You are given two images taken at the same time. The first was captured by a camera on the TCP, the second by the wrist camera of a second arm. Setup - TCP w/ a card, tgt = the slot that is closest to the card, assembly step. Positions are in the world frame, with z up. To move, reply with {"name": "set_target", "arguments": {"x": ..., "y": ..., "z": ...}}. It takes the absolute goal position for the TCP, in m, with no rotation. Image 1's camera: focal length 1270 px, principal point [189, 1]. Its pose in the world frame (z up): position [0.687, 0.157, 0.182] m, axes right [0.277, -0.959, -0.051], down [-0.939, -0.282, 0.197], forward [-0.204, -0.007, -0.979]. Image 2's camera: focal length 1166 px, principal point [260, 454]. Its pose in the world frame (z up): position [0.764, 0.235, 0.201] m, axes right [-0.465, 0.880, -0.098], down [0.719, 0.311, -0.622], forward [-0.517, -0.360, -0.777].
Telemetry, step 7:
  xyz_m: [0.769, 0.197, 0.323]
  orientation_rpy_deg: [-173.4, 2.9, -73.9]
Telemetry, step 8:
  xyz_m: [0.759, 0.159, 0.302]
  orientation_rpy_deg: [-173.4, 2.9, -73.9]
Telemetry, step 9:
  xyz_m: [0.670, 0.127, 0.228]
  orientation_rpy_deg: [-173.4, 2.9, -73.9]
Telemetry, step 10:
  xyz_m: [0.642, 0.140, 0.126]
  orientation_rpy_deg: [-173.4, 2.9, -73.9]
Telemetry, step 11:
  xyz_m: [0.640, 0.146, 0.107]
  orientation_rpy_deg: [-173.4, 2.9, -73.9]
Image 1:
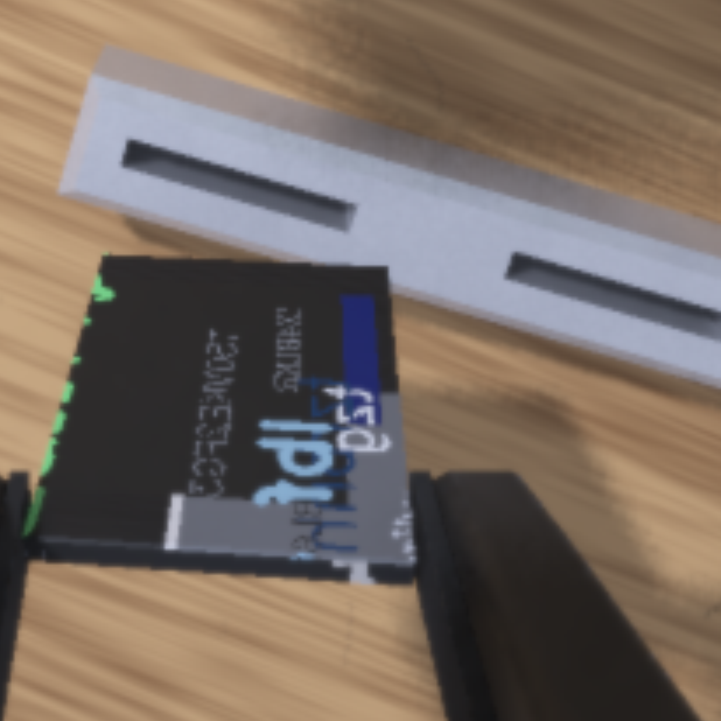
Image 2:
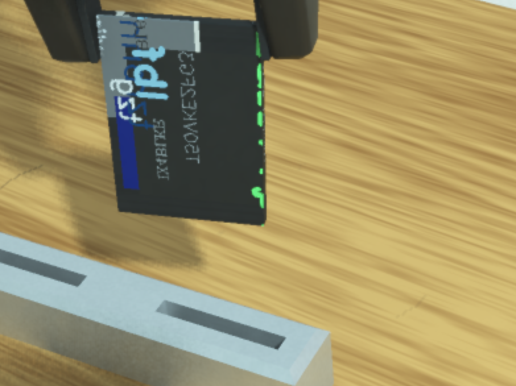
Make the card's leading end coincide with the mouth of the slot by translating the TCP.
{"name": "set_target", "arguments": {"x": 0.638, "y": 0.146, "z": 0.081}}
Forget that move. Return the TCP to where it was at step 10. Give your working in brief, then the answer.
Now at [0.640, 0.146, 0.107]
Move by [0.002, -0.006, 0.019]
x: 0.640 + 0.002 = 0.642
y: 0.146 - 0.006 = 0.140
z: 0.107 + 0.019 = 0.126
=> {"name": "set_target", "arguments": {"x": 0.642, "y": 0.140, "z": 0.126}}
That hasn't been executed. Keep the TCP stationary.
{"name": "set_target", "arguments": {"x": 0.640, "y": 0.146, "z": 0.107}}
